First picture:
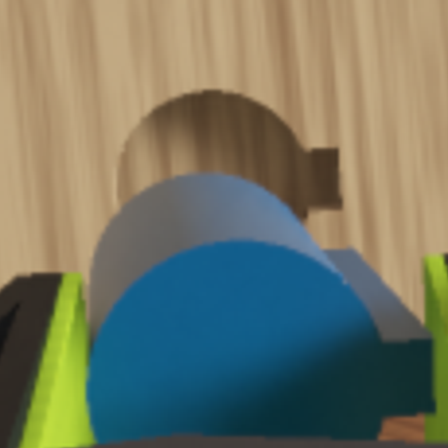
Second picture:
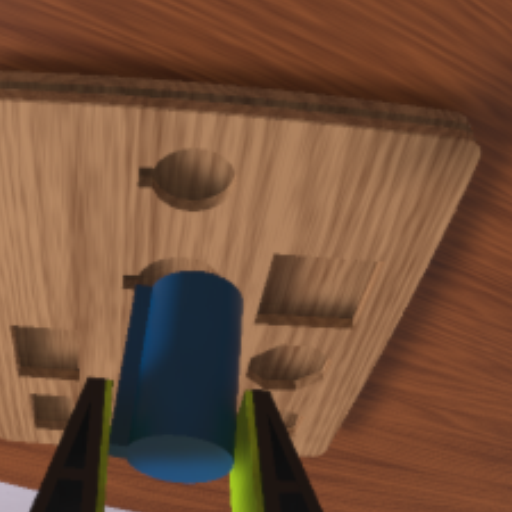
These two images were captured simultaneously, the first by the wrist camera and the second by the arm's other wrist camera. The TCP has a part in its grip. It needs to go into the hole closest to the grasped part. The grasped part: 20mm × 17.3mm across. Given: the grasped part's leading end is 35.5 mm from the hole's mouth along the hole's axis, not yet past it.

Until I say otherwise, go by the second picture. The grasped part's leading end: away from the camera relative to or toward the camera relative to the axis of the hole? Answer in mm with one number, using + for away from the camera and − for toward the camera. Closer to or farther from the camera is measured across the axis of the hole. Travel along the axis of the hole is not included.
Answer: -3
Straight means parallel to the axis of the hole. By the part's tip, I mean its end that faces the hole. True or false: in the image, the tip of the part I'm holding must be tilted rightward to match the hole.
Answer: False
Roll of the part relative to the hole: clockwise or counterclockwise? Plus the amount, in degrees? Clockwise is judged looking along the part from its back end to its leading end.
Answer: Clockwise, 2°
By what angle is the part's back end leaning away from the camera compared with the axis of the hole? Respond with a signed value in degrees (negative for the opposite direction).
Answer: 0
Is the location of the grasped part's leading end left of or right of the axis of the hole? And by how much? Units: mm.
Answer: 0 mm
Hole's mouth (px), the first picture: (212, 189)
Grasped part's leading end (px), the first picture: (203, 287)
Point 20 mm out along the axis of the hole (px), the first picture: (207, 221)
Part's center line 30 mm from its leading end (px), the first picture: (235, 381)
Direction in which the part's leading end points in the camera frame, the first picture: [-0.05, -0.18, 0.98]
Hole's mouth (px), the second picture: (193, 181)
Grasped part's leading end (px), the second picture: (196, 301)
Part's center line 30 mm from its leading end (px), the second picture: (180, 447)
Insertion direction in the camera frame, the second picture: [0.02, -0.75, 0.66]
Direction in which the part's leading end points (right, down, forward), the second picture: [0.11, -0.74, 0.66]
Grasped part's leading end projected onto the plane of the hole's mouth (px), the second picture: (195, 172)
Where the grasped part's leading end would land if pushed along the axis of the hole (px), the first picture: (213, 216)
